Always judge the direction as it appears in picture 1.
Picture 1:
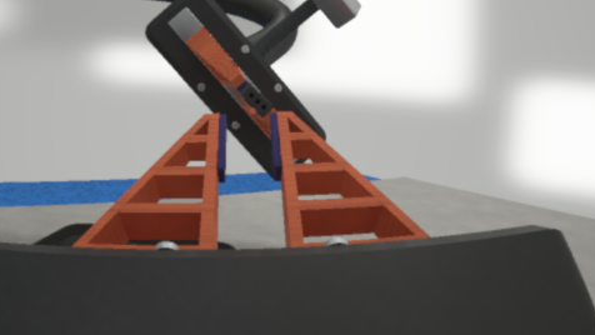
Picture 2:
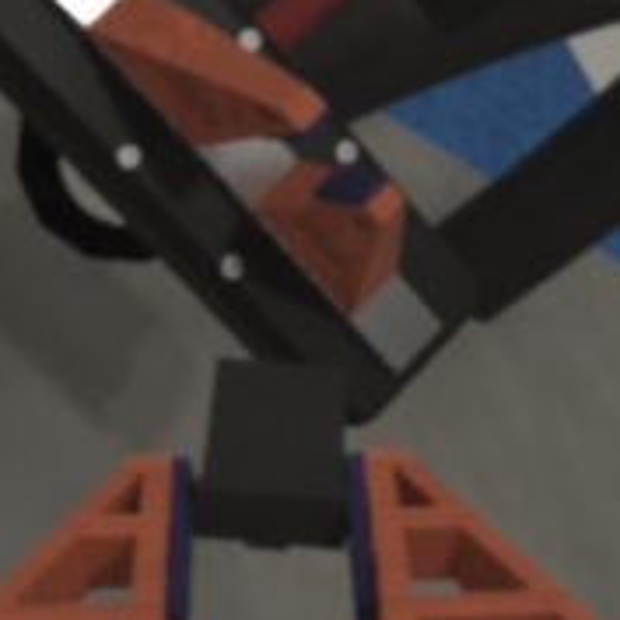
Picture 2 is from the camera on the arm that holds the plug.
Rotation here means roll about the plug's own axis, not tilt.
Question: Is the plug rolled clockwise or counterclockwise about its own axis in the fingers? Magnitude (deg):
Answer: 6° counterclockwise

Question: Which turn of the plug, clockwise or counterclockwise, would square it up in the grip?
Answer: Clockwise
